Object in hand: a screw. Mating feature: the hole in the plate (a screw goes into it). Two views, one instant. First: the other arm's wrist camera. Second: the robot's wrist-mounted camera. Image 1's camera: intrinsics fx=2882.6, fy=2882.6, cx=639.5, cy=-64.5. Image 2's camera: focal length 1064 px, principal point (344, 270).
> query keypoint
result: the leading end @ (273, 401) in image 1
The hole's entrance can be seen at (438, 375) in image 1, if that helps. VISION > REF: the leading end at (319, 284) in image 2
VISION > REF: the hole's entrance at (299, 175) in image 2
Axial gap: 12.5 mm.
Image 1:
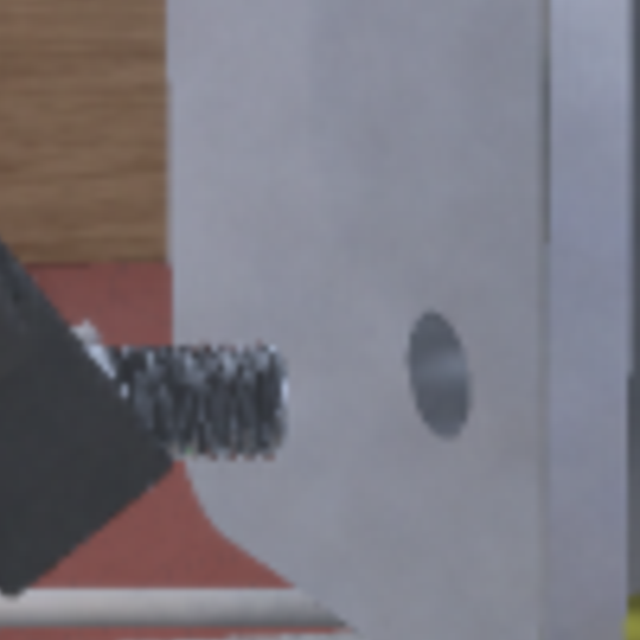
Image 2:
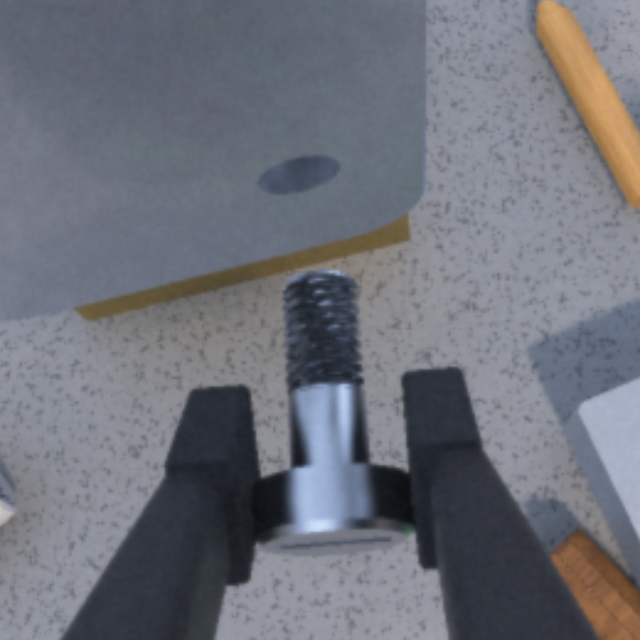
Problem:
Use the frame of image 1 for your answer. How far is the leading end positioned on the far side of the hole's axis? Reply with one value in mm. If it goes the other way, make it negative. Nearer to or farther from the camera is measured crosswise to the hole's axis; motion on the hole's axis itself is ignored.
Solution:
0.6

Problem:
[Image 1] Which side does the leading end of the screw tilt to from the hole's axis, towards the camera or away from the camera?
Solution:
towards

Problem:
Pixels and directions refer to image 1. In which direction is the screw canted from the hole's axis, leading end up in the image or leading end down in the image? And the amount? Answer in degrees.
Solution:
9° down

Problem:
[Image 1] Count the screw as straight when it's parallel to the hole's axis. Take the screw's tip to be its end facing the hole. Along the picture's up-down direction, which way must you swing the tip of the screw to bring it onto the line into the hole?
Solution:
Upward

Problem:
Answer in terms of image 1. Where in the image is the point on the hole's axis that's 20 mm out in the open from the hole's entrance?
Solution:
(174, 423)

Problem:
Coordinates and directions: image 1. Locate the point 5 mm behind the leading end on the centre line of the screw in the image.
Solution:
(201, 402)

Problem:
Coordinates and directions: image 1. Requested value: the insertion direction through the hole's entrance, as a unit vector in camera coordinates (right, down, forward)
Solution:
[0.84, -0.08, 0.54]

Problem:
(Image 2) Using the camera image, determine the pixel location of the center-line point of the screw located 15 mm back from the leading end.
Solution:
(328, 424)

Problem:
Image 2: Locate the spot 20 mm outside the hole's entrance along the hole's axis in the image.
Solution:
(342, 351)

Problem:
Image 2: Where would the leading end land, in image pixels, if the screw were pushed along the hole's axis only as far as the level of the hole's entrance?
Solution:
(293, 176)

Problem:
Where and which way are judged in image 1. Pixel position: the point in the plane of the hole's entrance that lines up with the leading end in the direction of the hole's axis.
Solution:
(433, 372)

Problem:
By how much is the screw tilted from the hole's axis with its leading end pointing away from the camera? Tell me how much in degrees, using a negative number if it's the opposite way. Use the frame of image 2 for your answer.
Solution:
6

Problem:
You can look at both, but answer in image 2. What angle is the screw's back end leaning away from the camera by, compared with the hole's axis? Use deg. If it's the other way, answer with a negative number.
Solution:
-6
